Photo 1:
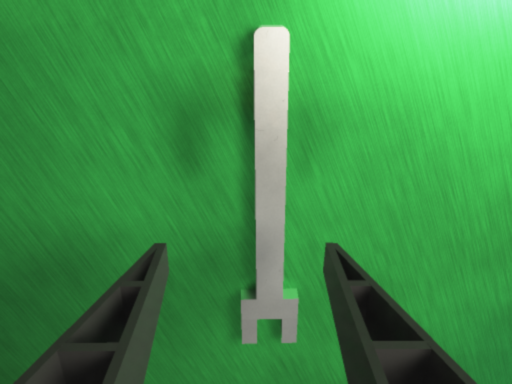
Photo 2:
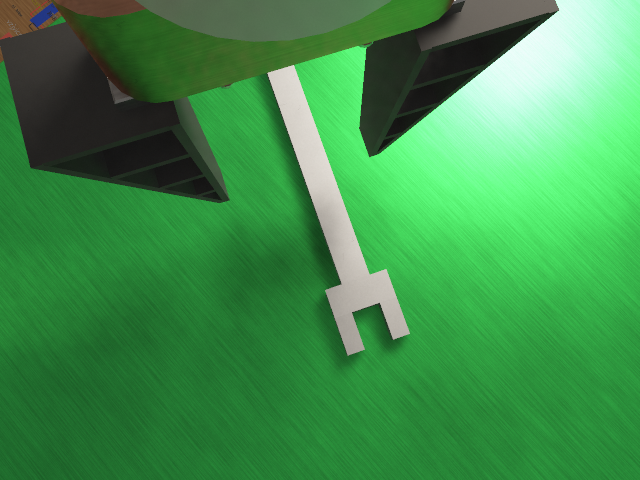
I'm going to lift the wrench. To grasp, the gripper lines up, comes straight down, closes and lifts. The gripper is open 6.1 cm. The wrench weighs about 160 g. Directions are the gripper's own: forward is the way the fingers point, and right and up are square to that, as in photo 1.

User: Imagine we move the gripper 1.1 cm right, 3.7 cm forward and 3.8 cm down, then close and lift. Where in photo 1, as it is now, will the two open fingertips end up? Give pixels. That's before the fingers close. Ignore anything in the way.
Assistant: (207, 275) and (327, 274)

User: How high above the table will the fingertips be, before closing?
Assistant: 0.5 cm

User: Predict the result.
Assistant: It's held firmly, and lifts cleanly.
